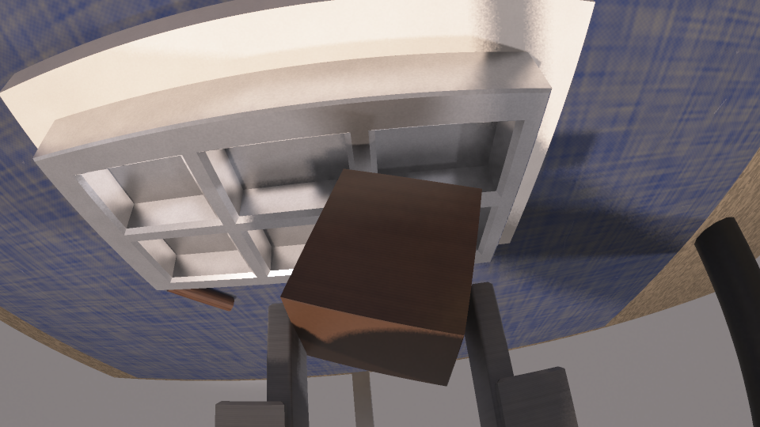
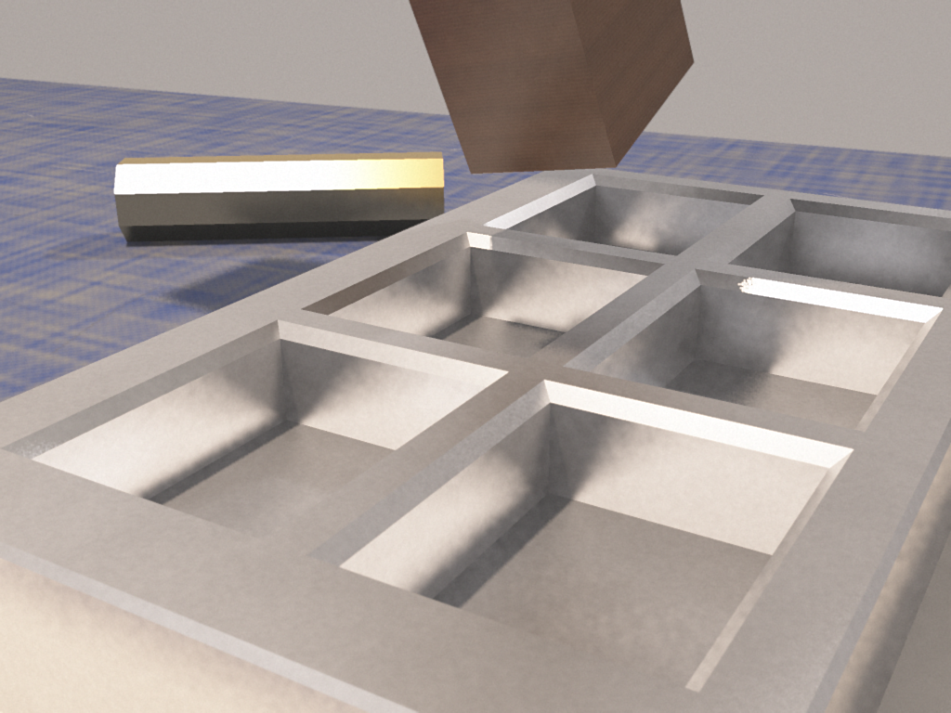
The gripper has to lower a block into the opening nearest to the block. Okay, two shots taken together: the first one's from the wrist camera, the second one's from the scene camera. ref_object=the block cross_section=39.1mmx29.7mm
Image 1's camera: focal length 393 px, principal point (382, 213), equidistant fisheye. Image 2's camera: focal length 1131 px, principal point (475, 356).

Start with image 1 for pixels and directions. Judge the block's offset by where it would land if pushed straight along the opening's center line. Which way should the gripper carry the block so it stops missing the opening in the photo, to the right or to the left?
It should carry it to the right.
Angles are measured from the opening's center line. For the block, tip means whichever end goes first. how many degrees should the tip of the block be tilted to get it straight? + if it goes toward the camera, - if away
+13.0°
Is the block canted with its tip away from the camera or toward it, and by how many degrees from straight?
Tip away from the camera, 13.0°
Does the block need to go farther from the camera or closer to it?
Farther from the camera, by 6.1 mm.
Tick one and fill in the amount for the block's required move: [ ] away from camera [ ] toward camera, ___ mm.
Away from camera, 6.1 mm
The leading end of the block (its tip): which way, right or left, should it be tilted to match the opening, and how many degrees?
Left, 17.1°
